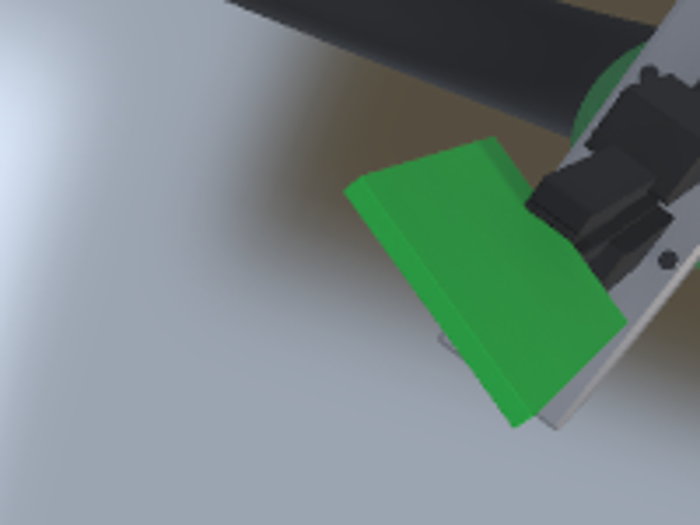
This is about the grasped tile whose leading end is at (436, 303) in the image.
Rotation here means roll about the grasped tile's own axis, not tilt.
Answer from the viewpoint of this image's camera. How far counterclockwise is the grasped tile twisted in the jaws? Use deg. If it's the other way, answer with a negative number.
-18
